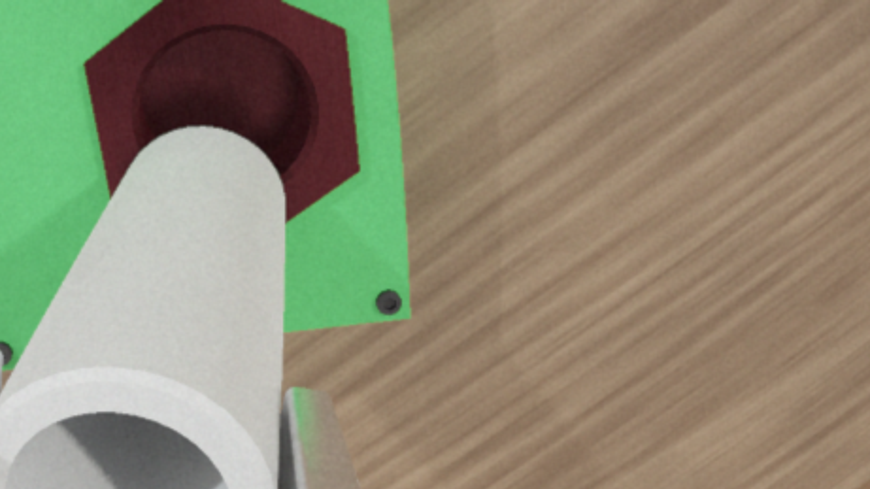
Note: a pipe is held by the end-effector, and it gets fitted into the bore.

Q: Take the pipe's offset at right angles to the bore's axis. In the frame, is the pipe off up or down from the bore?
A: down
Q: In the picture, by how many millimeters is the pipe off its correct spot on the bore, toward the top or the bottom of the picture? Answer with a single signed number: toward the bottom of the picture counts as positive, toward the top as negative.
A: +20 mm
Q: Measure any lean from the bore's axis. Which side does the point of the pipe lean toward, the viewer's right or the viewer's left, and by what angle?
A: The viewer's right, 7°
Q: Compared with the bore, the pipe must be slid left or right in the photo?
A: Right
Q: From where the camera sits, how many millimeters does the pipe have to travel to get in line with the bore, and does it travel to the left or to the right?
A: 4 mm, to the right
